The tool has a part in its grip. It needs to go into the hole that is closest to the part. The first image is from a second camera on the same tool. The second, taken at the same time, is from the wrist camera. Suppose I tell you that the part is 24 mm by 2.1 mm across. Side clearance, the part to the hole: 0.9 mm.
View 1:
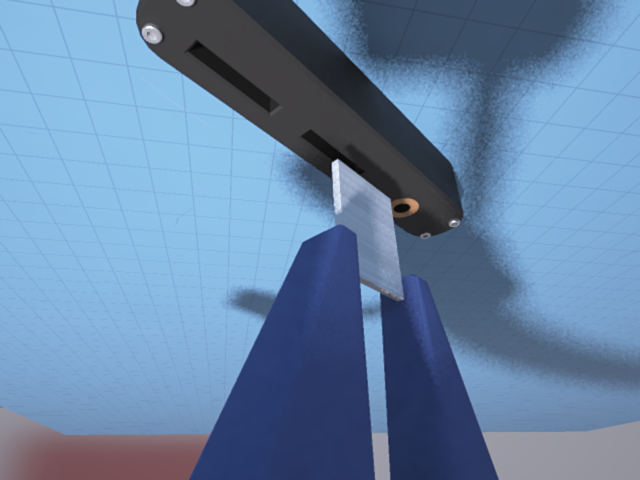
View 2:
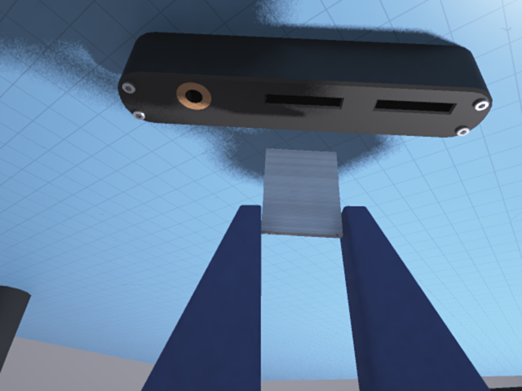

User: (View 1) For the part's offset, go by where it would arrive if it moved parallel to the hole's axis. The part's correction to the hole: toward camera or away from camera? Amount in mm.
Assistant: Away from camera, 5.4 mm.
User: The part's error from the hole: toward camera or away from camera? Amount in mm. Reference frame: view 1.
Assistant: Toward camera, 5.4 mm.
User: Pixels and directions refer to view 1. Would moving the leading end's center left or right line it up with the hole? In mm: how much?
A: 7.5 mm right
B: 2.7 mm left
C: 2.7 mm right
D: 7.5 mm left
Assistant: D
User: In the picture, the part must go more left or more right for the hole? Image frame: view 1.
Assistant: More left
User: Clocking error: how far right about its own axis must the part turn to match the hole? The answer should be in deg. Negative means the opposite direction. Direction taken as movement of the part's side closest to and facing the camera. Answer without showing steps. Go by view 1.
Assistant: 0.0
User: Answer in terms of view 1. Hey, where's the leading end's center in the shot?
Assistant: x=362, y=181
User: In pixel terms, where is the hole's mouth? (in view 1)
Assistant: x=334, y=156
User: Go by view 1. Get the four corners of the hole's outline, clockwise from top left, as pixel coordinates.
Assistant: x=300, y=138, x=310, y=131, x=365, y=173, x=355, y=178
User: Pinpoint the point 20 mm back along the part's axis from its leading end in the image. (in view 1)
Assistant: x=369, y=243
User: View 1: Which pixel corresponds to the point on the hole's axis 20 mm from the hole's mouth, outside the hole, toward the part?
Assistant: x=338, y=210
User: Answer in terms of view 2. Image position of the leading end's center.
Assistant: x=300, y=151
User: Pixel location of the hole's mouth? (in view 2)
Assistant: x=303, y=101
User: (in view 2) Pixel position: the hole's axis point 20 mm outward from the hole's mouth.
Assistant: x=304, y=145
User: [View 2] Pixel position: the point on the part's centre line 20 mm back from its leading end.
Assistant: x=301, y=200
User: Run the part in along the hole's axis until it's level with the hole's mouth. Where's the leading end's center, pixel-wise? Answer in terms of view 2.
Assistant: x=300, y=121
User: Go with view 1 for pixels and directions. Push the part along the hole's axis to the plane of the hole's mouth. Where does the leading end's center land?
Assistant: x=358, y=142
